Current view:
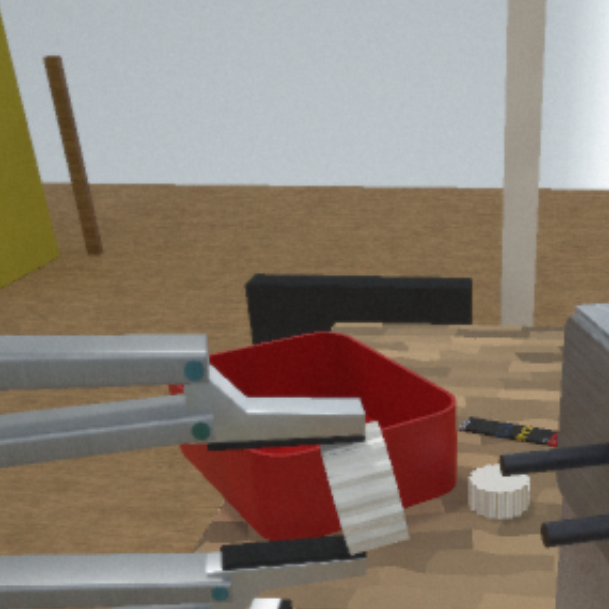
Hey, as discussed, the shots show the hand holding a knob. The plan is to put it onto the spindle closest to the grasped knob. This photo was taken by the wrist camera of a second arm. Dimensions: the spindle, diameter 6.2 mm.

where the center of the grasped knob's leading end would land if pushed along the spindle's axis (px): (500, 467)
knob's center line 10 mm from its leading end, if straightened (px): (356, 484)
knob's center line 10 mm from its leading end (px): (357, 489)
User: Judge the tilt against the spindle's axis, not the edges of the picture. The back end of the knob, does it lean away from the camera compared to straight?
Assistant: Yes
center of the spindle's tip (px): (502, 465)
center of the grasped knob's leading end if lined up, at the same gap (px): (393, 478)
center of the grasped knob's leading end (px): (392, 480)
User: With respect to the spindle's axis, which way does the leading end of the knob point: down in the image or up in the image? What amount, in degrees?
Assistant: 8° up
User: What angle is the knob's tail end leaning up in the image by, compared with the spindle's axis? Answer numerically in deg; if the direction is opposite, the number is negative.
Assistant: -8
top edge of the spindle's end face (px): (501, 454)
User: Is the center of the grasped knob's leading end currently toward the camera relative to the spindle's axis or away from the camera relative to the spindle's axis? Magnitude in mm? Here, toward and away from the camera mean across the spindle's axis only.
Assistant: Unclear from this view: somewhere between 1.0 mm toward and 9.0 mm away. I'd look again from closer, or from another side.
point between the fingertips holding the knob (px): (363, 490)
